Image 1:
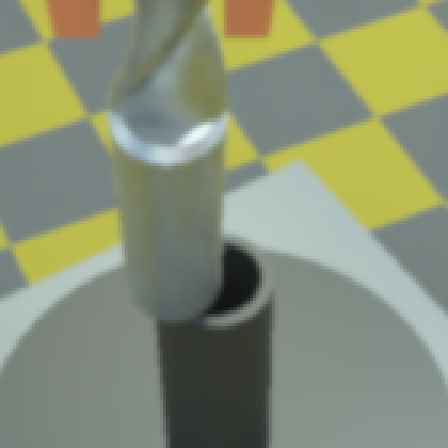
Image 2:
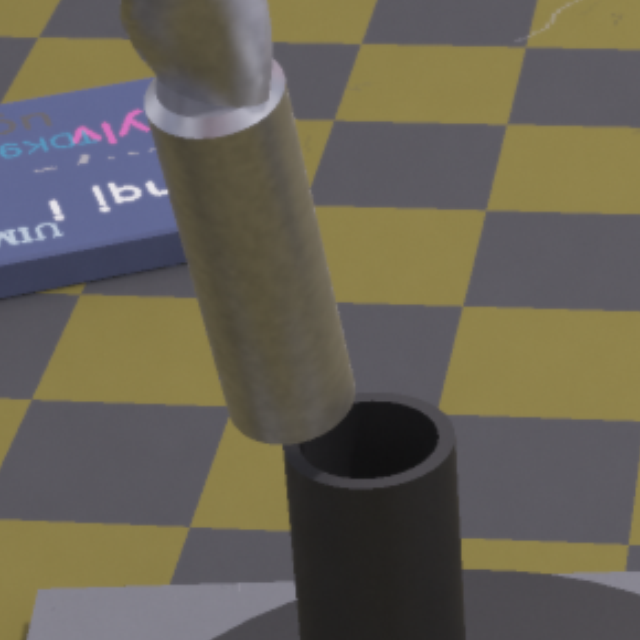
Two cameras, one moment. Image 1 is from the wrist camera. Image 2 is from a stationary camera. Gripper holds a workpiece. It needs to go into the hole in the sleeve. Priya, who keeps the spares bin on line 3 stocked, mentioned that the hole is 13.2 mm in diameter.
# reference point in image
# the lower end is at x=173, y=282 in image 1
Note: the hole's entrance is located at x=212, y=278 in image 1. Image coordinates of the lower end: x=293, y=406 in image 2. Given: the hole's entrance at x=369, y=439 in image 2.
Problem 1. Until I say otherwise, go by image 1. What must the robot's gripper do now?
Tilt the workpiece's upper end 13° away from the camera, pivoting on its lower end. Shift the workpiece 5 mm right and 4 mm away from the camera. Then guide it straight in.
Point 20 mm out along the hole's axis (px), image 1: x=209, y=170
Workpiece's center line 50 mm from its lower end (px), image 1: x=165, y=37
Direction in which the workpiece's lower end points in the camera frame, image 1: [0.00, 0.39, 0.92]
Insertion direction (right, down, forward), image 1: [0.03, 0.60, 0.80]
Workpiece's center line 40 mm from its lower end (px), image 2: x=209, y=73
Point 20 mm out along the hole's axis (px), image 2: x=356, y=255
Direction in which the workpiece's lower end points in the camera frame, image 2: [0.12, 0.71, 0.69]
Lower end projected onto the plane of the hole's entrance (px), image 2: x=297, y=449
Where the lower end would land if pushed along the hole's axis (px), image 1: x=174, y=306
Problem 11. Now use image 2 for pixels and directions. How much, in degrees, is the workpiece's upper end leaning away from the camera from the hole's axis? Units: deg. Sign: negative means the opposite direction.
-12
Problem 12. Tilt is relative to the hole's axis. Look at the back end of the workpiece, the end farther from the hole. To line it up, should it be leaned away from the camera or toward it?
Away
